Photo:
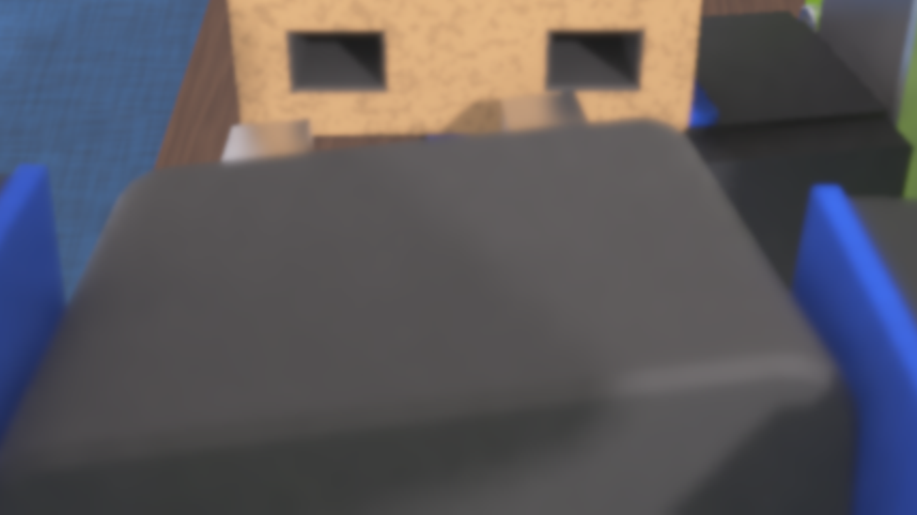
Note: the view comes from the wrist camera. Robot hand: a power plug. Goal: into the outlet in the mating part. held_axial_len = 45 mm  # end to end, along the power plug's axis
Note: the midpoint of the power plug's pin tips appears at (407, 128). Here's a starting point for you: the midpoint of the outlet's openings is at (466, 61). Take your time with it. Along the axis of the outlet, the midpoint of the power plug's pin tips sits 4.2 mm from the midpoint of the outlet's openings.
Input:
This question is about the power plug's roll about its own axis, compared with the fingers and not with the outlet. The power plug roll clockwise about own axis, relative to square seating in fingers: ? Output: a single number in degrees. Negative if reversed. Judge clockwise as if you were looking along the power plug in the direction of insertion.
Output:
-6.5

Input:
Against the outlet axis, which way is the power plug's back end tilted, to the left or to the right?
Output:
right

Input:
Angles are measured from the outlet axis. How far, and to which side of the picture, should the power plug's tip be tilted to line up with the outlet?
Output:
4.0° to the right

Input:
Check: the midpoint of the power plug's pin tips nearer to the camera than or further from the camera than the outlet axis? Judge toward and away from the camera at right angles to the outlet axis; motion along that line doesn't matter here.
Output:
further

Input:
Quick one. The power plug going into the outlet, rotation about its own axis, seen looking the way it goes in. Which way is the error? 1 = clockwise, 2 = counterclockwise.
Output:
2

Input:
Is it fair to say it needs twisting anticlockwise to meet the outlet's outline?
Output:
No

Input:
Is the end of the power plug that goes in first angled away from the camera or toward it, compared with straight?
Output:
away

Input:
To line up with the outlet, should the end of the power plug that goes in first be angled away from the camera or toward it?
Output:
toward
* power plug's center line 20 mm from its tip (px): (416, 252)
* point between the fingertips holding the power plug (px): (431, 320)
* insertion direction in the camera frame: [-0.03, -0.42, 0.91]
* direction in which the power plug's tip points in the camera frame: [-0.11, -0.28, 0.96]
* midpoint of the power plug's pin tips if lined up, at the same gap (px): (466, 86)
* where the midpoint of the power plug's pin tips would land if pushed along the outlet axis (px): (410, 101)
